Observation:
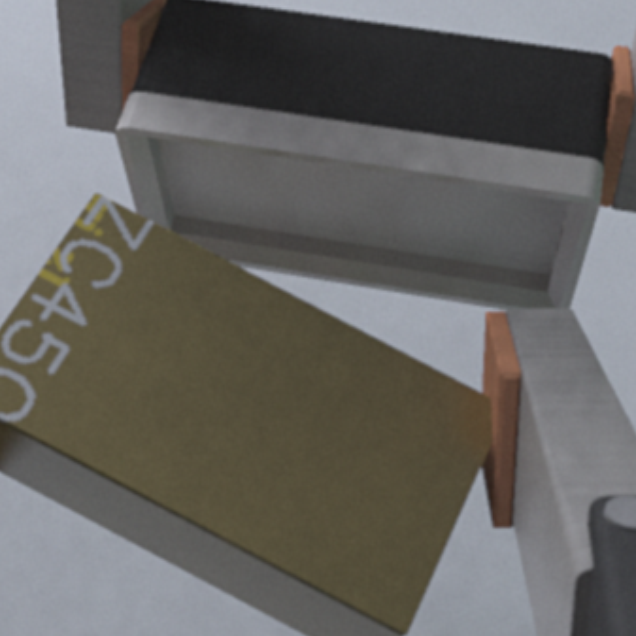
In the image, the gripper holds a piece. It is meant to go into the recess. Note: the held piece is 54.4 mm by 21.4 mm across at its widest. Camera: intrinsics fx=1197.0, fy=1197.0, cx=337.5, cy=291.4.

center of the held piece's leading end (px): (287, 333)
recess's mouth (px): (351, 227)
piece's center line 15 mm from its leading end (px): (231, 433)
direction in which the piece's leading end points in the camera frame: [0.43, -0.78, 0.46]
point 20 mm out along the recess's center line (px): (321, 355)
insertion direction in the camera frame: [0.20, -0.84, 0.51]
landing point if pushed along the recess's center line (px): (320, 207)
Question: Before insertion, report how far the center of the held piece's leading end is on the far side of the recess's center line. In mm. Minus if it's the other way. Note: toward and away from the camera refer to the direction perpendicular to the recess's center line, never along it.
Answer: -2.8
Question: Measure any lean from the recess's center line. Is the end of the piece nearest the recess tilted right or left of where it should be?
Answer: right
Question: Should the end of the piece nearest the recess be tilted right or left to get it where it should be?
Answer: left
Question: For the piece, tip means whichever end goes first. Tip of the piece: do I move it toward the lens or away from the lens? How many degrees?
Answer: Away from the lens, 2.7°
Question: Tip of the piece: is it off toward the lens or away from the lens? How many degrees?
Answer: Toward the lens, 2.7°
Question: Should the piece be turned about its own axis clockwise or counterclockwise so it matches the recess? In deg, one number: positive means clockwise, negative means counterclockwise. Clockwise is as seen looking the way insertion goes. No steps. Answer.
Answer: -12.4
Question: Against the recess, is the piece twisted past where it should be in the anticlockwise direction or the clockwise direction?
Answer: clockwise
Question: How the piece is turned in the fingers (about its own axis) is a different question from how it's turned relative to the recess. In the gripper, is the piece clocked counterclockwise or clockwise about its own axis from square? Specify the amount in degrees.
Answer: 12.2° clockwise
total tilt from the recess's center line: 13.9°
